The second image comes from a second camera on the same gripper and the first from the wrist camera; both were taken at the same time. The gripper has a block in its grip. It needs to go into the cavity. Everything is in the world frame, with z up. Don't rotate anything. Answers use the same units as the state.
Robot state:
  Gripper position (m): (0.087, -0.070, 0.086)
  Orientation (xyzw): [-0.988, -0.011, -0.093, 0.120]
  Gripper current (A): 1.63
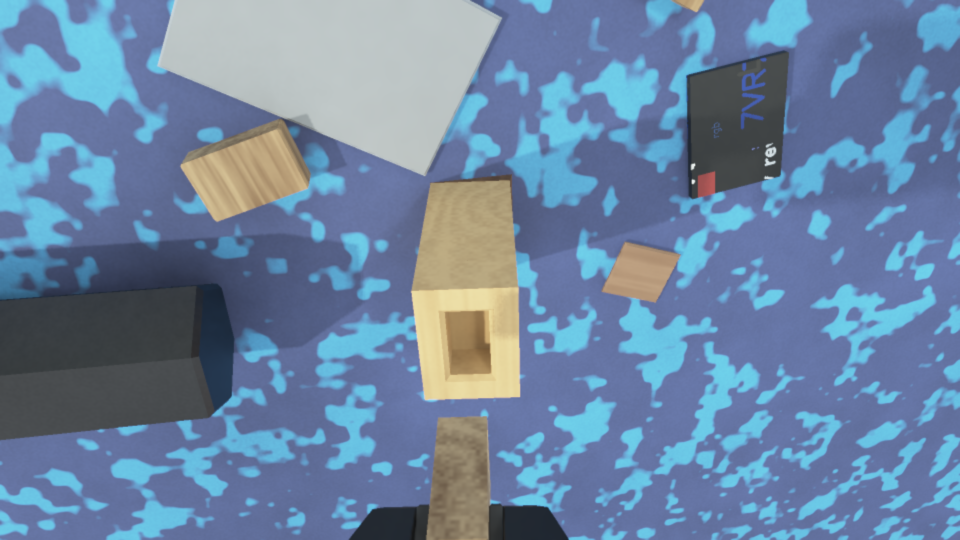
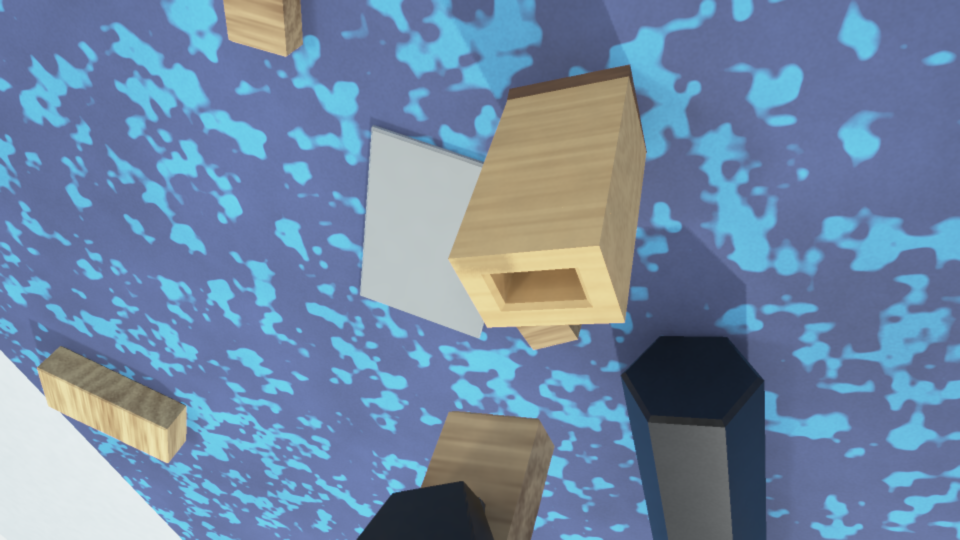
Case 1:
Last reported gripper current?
1.63 A

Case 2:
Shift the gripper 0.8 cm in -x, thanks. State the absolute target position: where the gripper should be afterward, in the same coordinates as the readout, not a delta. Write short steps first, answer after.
Now at (0.087, -0.070, 0.086)
Move by (-0.008, 0.000, 0.000)
x: 0.087 - 0.008 = 0.079
y: -0.070 + 0.000 = -0.070
z: 0.086 + 0.000 = 0.086
So: (0.079, -0.070, 0.086)
